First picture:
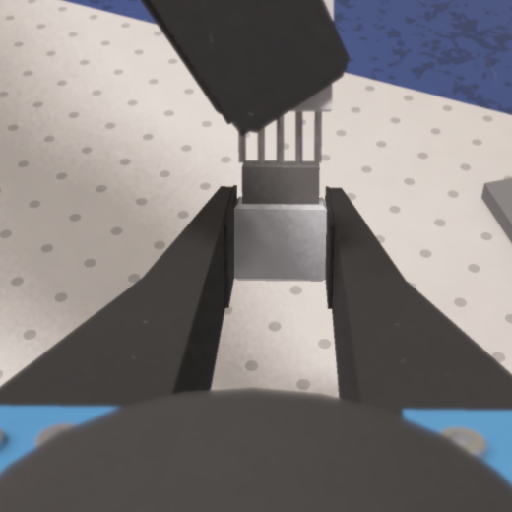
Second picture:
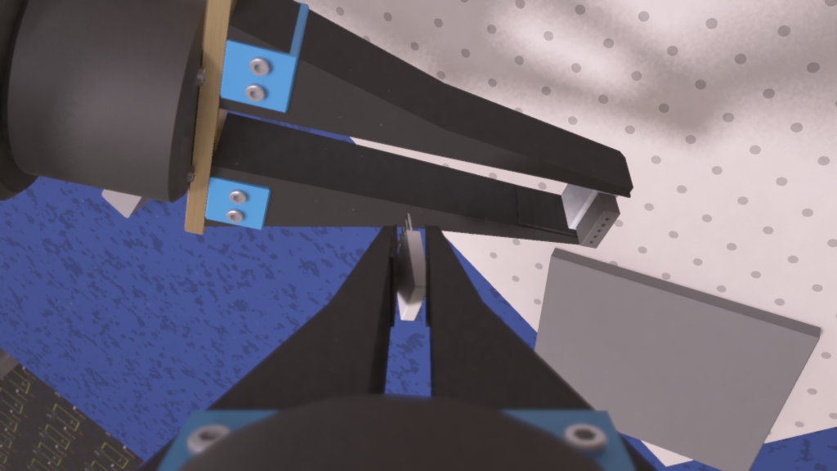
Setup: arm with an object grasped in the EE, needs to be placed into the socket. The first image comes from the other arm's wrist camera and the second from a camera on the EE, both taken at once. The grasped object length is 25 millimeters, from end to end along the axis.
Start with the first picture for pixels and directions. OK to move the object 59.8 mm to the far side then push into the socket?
No. Swing the object's tail end 6° to the near side, pivoting on its leading end. Then make that move, and push it straight in.

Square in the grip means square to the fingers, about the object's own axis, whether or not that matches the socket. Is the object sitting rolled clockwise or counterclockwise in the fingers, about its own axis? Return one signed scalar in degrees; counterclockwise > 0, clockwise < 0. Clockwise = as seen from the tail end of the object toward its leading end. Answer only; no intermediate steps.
-16
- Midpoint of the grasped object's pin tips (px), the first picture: (280, 162)
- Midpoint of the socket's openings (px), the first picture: (281, 162)
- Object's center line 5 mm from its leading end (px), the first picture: (280, 125)
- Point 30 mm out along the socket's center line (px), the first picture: (282, 10)
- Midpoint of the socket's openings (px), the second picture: (600, 231)
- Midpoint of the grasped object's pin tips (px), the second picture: (403, 228)
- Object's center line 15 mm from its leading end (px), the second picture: (410, 272)
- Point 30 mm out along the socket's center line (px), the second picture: (622, 313)
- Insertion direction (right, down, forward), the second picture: [-0.03, -0.74, 0.68]
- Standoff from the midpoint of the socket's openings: 12.1 mm
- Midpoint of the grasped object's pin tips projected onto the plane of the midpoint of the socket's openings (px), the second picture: (402, 195)
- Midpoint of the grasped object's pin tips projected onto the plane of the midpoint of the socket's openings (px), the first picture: (279, 248)

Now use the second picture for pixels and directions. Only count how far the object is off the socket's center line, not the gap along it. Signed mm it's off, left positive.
53.6 mm

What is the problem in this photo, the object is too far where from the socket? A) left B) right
A

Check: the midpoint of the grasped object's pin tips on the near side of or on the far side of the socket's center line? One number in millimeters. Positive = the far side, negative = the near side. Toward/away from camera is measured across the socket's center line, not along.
-26.6
